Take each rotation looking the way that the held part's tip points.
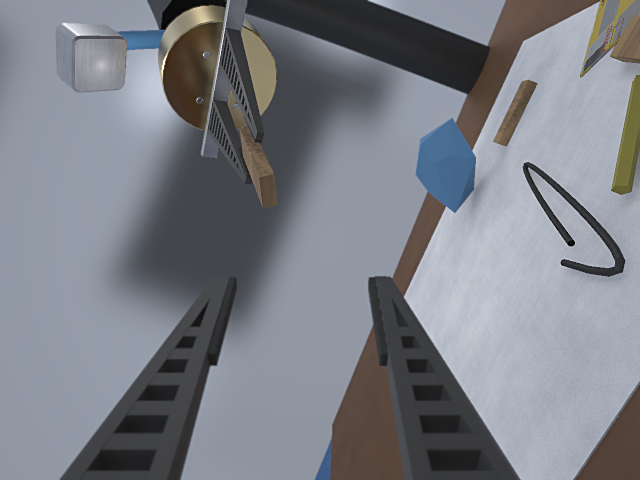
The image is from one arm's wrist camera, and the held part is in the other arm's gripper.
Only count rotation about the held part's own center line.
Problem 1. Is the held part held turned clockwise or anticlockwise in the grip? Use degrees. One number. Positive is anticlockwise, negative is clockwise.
-19

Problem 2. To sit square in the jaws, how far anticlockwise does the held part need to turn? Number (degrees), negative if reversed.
19

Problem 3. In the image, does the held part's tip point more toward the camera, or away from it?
toward
